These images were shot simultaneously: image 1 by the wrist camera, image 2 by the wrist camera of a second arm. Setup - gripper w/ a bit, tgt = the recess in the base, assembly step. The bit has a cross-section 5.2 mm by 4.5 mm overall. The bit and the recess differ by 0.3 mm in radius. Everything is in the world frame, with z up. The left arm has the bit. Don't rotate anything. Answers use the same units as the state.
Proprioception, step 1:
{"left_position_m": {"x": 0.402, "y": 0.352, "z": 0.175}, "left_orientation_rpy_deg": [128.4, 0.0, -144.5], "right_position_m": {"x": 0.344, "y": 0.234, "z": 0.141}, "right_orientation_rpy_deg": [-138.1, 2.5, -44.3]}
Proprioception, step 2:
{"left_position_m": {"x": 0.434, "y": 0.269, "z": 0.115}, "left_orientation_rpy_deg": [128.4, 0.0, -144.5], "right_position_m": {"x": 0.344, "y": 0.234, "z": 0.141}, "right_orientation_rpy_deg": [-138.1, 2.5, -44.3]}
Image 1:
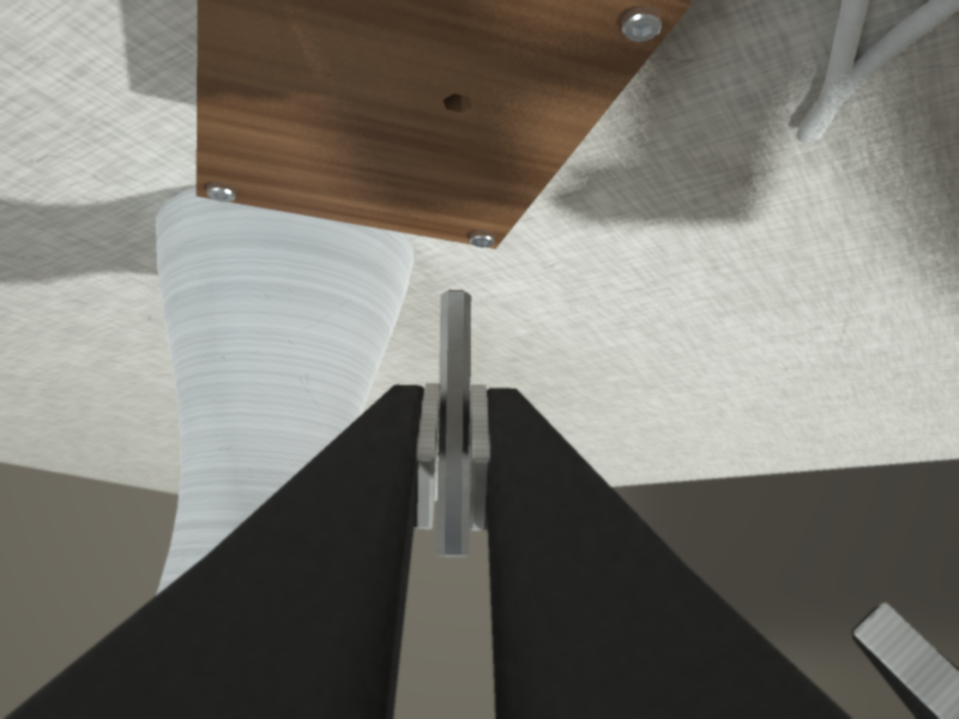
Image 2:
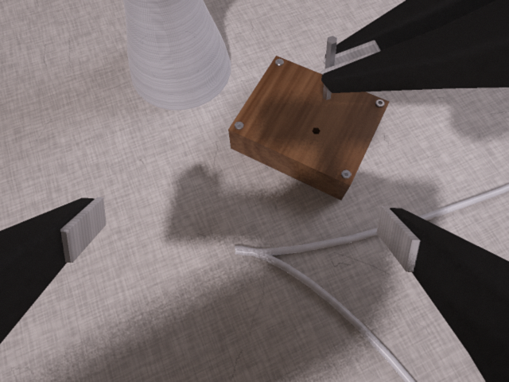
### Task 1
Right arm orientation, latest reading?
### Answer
[-138.1, 2.5, -44.3]
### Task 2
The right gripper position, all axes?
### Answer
{"x": 0.344, "y": 0.234, "z": 0.141}
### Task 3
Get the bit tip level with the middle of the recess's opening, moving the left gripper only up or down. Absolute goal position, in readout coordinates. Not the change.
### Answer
{"x": 0.434, "y": 0.269, "z": 0.077}
